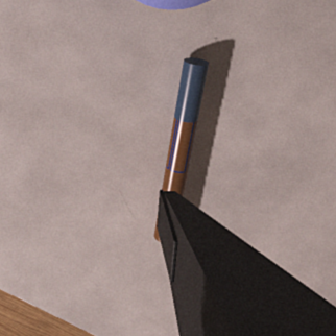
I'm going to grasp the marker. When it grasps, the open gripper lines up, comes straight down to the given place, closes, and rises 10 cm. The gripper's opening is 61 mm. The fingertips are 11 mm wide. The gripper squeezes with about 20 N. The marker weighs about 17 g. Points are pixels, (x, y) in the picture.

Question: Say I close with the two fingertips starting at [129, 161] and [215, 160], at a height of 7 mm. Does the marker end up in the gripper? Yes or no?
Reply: Yes
